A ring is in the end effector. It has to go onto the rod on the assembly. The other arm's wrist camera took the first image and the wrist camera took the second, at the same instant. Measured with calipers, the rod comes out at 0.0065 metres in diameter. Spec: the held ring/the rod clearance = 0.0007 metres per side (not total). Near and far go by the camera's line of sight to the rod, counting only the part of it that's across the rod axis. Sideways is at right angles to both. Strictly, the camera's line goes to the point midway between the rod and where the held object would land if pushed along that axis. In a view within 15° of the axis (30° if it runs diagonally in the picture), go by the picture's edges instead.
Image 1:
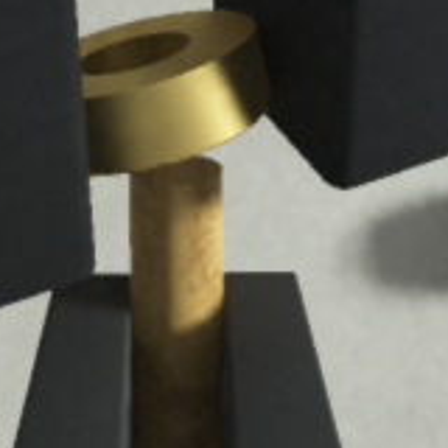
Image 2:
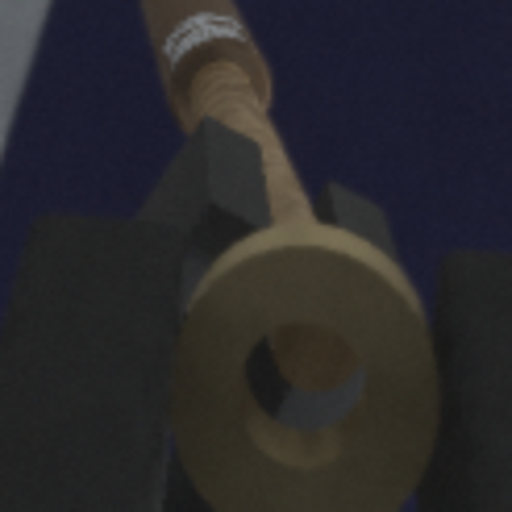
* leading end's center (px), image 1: (152, 128)

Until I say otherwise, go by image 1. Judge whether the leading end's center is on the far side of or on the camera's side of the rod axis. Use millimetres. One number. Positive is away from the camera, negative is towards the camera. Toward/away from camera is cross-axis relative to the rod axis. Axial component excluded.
-0.6
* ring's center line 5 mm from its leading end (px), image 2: (303, 391)
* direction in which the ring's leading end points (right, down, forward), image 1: [0.23, 0.90, 0.37]

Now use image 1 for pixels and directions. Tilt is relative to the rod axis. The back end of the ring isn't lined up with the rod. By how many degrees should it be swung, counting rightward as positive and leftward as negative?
+14°

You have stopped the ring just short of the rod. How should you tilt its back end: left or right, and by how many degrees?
Right, 14°
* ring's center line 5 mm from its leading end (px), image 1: (134, 58)
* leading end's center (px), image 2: (305, 361)
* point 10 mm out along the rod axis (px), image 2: (352, 419)
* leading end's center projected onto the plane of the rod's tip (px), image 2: (297, 338)
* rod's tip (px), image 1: (175, 168)
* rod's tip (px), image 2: (320, 340)
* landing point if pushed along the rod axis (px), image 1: (153, 171)
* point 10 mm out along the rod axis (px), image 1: (174, 27)

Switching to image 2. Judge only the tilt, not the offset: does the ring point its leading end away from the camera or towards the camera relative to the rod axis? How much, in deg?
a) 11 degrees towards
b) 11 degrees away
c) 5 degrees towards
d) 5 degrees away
b

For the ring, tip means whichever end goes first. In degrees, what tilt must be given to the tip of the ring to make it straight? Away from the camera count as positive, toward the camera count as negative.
-11°
